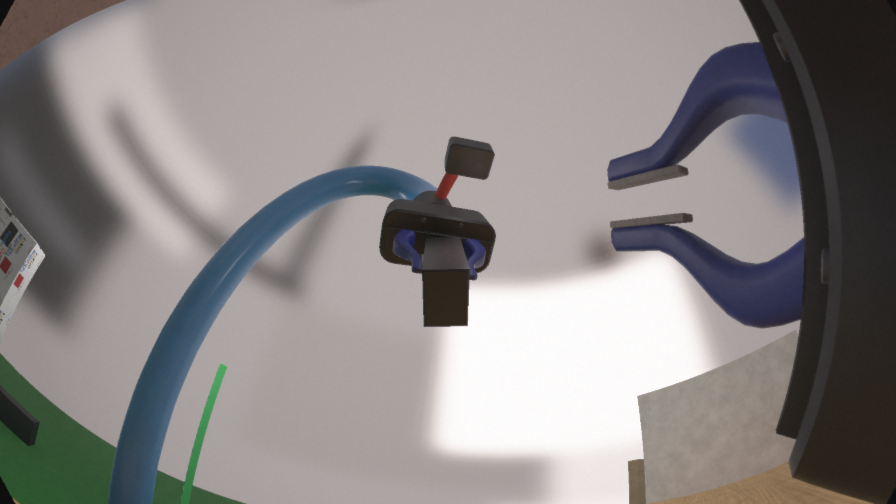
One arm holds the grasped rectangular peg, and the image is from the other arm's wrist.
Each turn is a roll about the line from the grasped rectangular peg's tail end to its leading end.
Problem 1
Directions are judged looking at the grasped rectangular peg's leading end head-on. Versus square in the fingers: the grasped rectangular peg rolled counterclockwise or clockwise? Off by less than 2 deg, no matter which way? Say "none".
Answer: Counterclockwise
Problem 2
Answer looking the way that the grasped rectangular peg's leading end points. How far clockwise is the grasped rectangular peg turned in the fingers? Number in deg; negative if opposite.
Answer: 10
